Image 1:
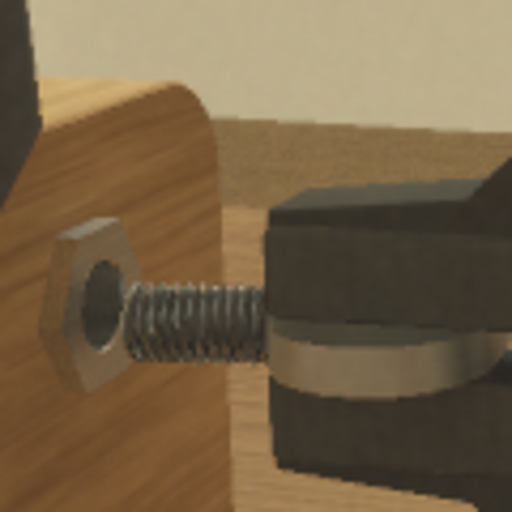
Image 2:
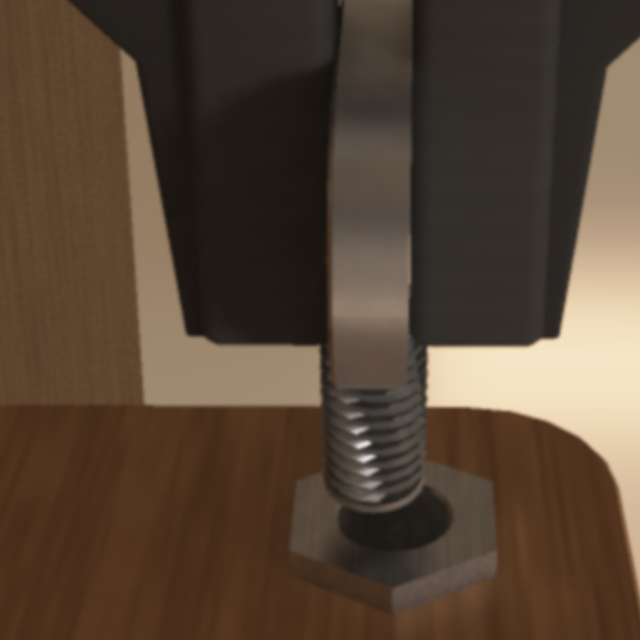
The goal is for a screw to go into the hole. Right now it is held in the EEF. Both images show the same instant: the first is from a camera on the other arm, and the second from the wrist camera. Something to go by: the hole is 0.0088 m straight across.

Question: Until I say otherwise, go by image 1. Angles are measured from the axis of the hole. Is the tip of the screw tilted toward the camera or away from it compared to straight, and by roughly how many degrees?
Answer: Toward the camera, 6°
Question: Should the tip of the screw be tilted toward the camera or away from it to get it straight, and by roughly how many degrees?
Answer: Away from the camera, 6°
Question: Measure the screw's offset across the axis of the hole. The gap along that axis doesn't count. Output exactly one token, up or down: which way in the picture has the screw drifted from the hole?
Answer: down
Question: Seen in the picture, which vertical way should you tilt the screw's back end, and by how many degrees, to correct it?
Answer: Down, 2°
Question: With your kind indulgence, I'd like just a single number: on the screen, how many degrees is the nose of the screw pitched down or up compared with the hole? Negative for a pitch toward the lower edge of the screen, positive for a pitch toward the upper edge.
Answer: -2°
